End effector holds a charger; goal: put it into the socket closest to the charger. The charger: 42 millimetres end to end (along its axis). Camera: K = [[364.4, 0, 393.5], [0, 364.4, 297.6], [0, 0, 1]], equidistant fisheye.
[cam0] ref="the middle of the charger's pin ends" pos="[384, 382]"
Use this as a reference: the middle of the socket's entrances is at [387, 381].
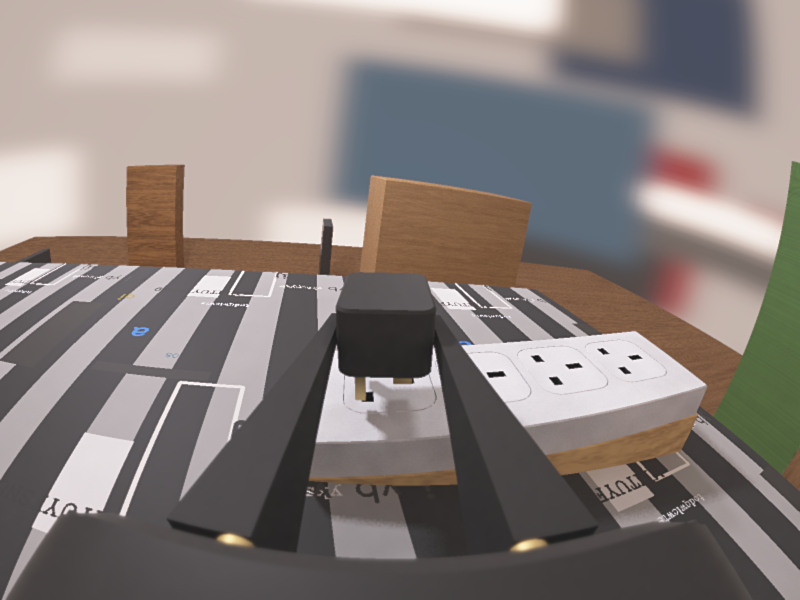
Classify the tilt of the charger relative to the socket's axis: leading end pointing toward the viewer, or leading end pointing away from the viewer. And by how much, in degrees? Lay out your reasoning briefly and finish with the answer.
Leading end at [384, 382]
30 mm back along its center line: [385, 318]
If it were straight, that would be at [383, 318]
The difference has a component of 0.1 px away from the viewer
At about 1.02 px/mm, that's 0.1 / 1.02 = 0.1 mm
Its back end leans asin(0.1 / 30) = 0° that way
So: 0 degrees

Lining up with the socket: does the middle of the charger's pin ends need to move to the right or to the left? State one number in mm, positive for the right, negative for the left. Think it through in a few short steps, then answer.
Leading end at [384, 382], socket at [387, 381]
Gap along the axis ≈ 5.3 mm
Pushed straight in, it lands at [384, 392]
Its miss has a component of 3.2 px to the left
Scale that way ≈ 2.24 px/mm
Offset = 3.2 / 2.24 = 1.4 mm
So: +1.4

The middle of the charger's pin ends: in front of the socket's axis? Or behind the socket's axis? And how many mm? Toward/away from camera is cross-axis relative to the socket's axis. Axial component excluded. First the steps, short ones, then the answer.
Leading end at [384, 382], socket at [387, 381]
Gap along the axis ≈ 5.3 mm
Pushed straight in, it lands at [384, 392]
Its miss has a component of 10.3 px toward the viewer
Scale that way ≈ 1.26 px/mm
Offset = 10.3 / 1.26 = 8.2 mm
So: 8.2 mm in front

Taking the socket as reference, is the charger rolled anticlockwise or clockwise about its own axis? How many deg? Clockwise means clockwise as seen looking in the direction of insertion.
4 degrees clockwise

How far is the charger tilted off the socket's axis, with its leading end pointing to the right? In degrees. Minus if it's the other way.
-1

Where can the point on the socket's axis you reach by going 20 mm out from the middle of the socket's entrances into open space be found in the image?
[387, 343]

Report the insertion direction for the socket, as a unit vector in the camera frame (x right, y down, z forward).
[0.00, 0.94, 0.35]

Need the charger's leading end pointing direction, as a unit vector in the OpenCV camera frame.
[-0.03, 0.94, 0.35]
